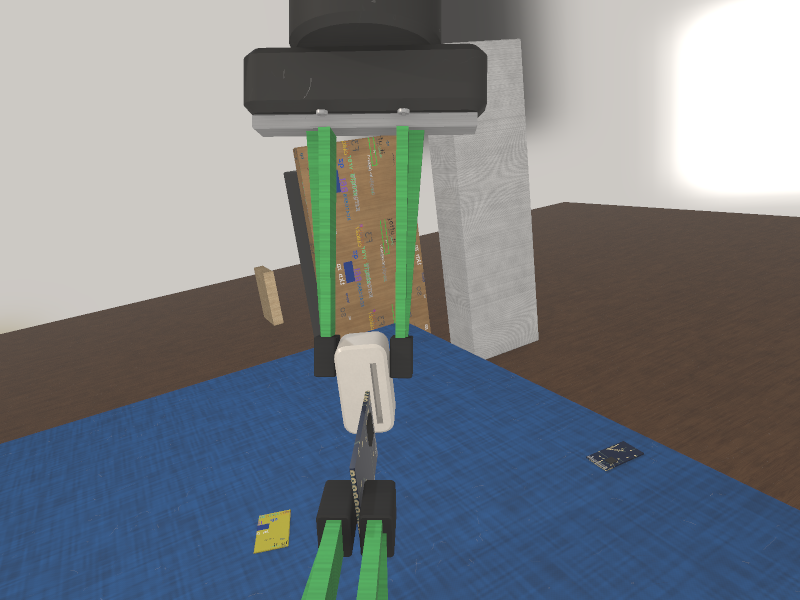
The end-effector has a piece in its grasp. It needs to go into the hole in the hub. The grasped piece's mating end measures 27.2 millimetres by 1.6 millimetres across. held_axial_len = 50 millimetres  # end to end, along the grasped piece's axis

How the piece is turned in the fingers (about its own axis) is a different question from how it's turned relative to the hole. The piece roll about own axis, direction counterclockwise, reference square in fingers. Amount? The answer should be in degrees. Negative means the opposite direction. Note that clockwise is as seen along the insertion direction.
4
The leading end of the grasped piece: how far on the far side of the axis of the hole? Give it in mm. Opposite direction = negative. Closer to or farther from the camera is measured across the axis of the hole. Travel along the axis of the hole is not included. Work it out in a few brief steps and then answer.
Tip at (371, 422), hole at (376, 393)
Gap along the axis ≈ 24.0 mm
Pushed straight in, it lands at (376, 393)
Its miss has a component of 0.1 px away from the camera
Scale that way ≈ 2.14 px/mm
Offset = 0.1 / 2.14 = 0.0 mm
=> 0.0
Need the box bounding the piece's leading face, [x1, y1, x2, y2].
[365, 390, 377, 454]
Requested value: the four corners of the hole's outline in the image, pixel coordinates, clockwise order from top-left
(369, 363), (375, 363), (383, 423), (377, 423)
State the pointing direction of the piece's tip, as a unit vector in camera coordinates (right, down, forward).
[0.04, -0.29, 0.96]
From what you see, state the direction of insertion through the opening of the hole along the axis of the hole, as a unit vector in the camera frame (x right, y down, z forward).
[0.04, -0.29, 0.96]
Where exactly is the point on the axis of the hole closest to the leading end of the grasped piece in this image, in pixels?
(372, 422)
